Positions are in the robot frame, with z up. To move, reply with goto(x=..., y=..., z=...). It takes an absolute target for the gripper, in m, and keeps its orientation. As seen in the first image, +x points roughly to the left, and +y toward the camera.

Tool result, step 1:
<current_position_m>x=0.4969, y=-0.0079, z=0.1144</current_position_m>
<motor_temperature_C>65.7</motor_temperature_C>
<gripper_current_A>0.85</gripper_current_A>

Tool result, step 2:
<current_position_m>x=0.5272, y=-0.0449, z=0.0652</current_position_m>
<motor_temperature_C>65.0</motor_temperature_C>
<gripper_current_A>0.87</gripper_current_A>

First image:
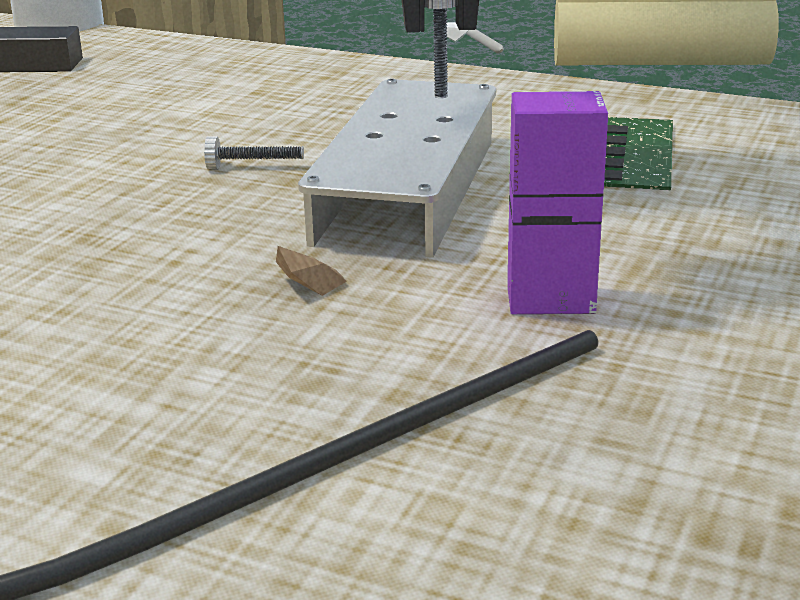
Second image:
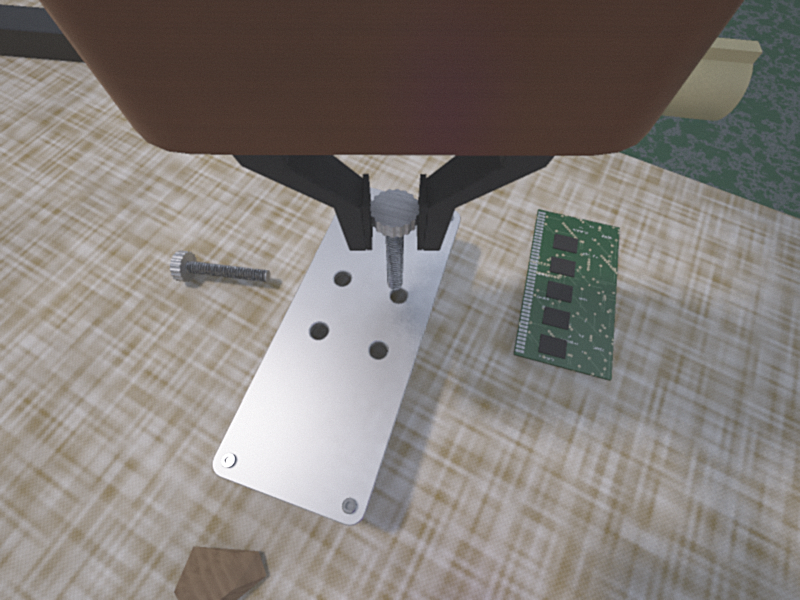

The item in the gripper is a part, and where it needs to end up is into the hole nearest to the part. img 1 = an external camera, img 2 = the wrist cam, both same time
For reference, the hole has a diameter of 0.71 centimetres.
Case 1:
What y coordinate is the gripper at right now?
-0.0449
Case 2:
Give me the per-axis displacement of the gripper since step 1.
x=0.0303, y=-0.0370, z=-0.0492
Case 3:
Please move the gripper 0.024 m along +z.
goto(x=0.5272, y=-0.0449, z=0.0892)
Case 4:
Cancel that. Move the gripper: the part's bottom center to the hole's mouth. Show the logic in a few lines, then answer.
Now at x=0.5272, y=-0.0449, z=0.0652
Move by x=-0.0014, y=-0.0004, z=-0.0099
x: 0.5272 - 0.0014 = 0.5258
y: -0.0449 - 0.0004 = -0.0453
z: 0.0652 - 0.0099 = 0.0553
Final answer: goto(x=0.5258, y=-0.0453, z=0.0553)
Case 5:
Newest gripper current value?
0.87 A
